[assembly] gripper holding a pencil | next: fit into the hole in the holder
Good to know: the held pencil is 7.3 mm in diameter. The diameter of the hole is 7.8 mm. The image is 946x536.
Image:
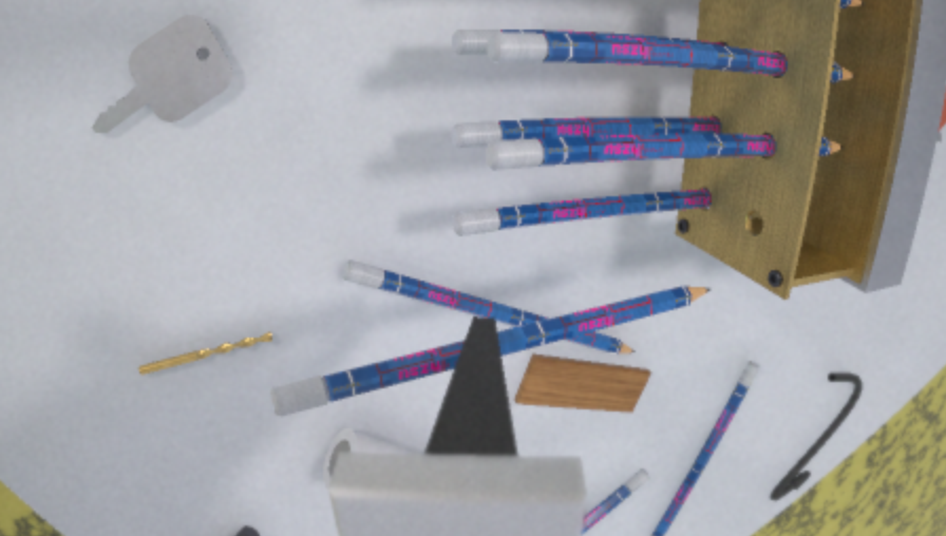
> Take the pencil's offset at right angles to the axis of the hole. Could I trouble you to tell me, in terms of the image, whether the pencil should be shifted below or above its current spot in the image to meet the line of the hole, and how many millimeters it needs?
Above, 20 mm

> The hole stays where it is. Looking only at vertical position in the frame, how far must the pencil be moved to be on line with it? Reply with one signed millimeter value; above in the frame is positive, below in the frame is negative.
+20 mm

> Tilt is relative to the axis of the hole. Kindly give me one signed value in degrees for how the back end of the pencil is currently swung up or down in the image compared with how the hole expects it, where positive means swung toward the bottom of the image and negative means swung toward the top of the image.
+3°

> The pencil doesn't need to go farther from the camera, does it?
No, it doesn't.

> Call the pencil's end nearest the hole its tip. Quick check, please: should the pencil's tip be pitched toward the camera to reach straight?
Yes

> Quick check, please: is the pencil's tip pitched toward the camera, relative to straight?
No
